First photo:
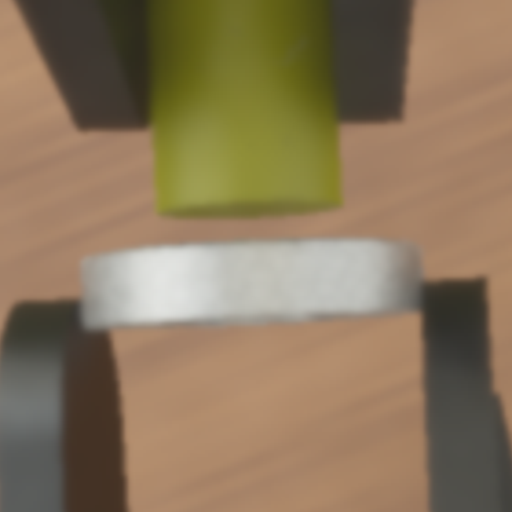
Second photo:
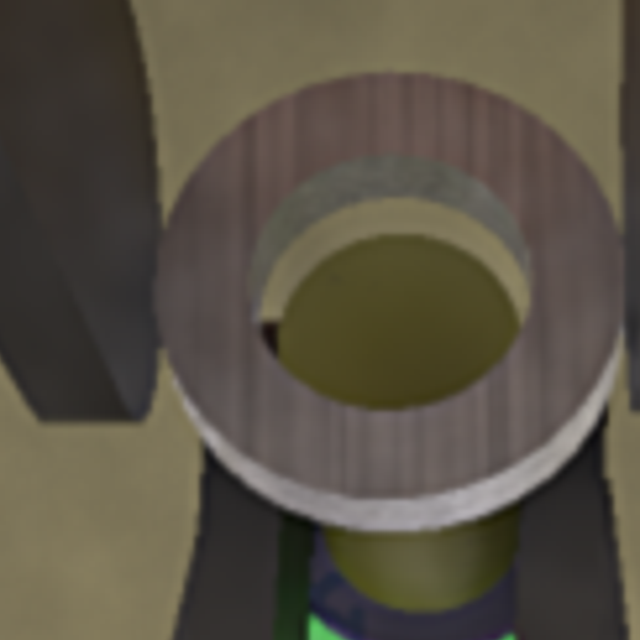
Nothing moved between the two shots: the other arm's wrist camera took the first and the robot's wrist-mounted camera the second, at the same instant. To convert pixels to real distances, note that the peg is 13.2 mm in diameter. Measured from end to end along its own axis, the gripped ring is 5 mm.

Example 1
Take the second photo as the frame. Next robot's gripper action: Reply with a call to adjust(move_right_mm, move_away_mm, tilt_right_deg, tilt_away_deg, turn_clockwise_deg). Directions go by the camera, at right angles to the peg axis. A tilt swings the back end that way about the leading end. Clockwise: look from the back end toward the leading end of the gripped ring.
adjust(0.0, 0.0, 0, 0, 0)
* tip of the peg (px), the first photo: (249, 210)
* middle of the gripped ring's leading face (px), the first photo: (251, 252)
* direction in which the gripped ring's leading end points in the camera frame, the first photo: [-0.05, -1.00, 0.00]
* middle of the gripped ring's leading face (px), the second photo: (396, 320)
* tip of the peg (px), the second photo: (399, 344)
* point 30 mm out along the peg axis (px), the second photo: (356, 47)
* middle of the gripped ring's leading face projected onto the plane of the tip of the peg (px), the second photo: (399, 344)
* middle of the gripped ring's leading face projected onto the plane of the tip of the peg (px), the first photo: (249, 210)
